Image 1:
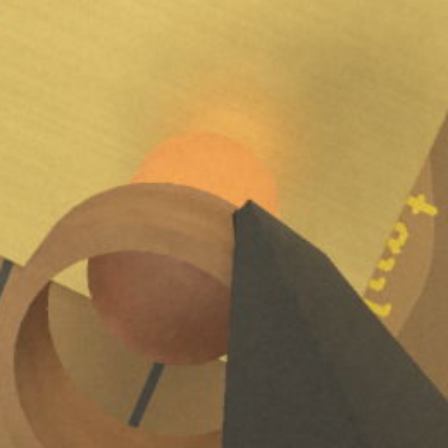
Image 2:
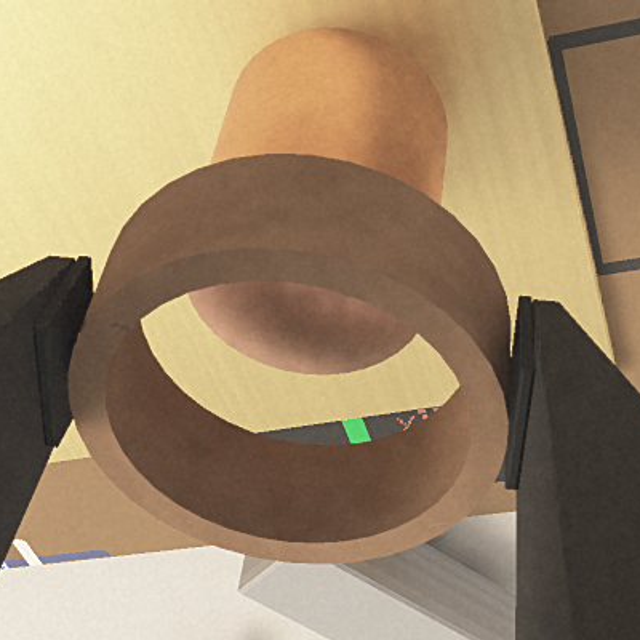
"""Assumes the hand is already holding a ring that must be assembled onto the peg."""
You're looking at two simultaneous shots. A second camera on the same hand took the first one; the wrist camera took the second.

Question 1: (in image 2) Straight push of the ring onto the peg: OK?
Yes. It's lined up and straight, so slide it straight on.
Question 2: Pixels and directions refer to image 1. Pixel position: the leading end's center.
[164, 322]
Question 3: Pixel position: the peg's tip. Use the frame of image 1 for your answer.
[173, 281]
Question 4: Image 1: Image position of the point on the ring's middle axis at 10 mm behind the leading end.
[149, 364]
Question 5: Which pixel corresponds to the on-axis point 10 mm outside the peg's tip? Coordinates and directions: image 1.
[159, 316]
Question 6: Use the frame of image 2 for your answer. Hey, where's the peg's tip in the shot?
[307, 283]
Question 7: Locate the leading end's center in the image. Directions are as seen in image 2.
[307, 326]
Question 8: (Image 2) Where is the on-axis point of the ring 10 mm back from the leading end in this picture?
[293, 398]
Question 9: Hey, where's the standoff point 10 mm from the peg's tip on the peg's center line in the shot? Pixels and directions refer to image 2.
[293, 349]
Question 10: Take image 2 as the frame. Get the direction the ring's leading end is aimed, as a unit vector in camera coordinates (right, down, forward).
[0.08, -0.73, 0.68]
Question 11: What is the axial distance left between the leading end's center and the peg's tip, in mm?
8.2 mm
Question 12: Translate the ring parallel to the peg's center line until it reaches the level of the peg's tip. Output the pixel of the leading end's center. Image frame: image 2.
[317, 273]
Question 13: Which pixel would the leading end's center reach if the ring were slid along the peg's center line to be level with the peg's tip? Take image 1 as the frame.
[176, 292]
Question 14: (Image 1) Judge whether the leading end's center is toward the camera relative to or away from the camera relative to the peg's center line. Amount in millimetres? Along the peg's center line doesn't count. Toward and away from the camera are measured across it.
Away, 1.5 mm
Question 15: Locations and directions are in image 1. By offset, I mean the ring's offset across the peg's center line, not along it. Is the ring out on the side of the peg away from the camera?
Yes
